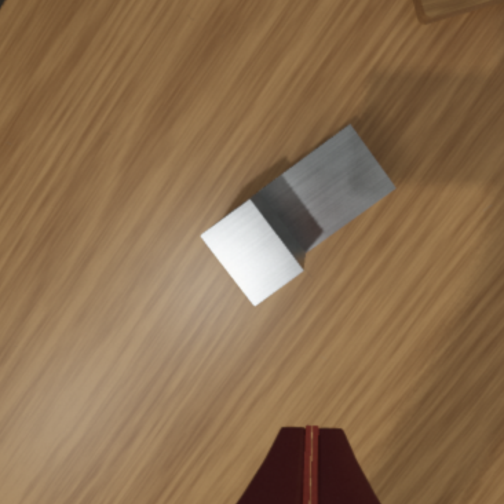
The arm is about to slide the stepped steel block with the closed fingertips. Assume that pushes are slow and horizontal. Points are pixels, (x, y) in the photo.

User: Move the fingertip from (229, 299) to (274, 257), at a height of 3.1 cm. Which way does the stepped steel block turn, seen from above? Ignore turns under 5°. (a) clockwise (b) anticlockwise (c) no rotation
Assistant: b
